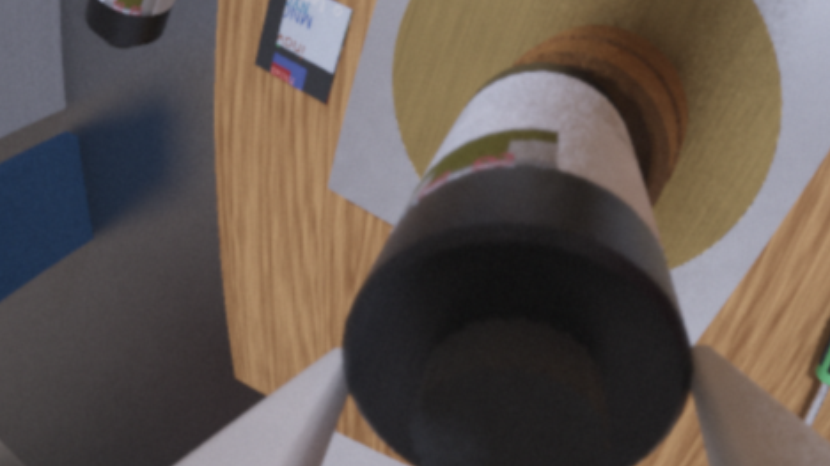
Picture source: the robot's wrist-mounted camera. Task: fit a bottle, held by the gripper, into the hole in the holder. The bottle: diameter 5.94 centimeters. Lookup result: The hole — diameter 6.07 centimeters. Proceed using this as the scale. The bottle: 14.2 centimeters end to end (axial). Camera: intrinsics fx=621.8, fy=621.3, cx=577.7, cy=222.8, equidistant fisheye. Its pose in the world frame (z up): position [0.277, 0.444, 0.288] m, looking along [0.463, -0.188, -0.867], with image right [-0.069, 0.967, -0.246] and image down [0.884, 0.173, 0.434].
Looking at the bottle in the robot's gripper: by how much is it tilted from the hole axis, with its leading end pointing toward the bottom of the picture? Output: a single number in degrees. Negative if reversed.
2
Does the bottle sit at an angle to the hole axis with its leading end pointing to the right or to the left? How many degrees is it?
15° left
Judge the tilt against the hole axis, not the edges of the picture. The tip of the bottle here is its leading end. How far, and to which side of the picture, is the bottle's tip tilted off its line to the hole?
15° to the left
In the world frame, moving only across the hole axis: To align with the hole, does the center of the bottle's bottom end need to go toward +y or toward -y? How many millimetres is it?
7.5 mm +y
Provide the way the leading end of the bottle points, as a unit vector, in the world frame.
[0.05, -0.26, -0.96]
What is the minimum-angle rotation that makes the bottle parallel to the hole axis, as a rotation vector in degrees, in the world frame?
[15, 3, 0]
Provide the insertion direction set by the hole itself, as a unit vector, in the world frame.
[0.00, 0.00, -1.00]
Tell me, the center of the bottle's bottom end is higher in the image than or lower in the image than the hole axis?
Higher
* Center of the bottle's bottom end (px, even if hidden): (542, 144)
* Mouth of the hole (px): (568, 151)
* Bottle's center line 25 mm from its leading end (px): (539, 168)
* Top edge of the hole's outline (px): (567, 70)
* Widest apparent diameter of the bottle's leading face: 157 px
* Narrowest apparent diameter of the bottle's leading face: 148 px
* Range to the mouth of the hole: 22.6 cm
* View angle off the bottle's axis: 18°
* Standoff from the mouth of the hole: 8.4 mm
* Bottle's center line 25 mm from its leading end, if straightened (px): (518, 169)
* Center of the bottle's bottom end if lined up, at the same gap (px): (561, 159)
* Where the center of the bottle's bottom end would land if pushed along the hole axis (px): (549, 136)
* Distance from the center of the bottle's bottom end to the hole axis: 8.8 mm
